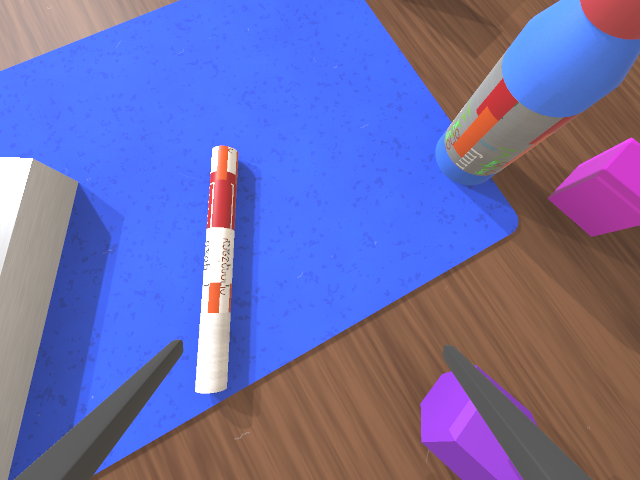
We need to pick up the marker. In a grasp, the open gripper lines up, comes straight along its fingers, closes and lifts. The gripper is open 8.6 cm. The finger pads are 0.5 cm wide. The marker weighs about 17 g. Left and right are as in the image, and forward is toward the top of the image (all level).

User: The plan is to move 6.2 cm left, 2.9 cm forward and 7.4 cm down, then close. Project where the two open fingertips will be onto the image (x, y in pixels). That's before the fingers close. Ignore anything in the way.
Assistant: (137, 277) and (282, 280)

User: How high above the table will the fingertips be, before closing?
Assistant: 0.4 cm

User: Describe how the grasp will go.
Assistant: It's held firmly, and lifts cleanly.

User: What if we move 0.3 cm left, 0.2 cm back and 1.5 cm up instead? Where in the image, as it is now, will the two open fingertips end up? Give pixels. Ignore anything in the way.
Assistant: (148, 360) and (458, 366)

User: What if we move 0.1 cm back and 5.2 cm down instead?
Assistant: (229, 333) and (399, 336)

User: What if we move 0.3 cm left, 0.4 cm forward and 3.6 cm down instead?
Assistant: (211, 325) and (401, 329)

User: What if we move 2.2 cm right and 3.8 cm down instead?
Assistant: (267, 333) and (455, 337)

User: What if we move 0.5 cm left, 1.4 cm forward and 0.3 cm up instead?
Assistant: (169, 301) and (429, 306)

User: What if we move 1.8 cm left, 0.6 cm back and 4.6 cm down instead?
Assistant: (186, 344) and (366, 348)

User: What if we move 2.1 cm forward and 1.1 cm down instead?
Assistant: (201, 282) and (425, 287)
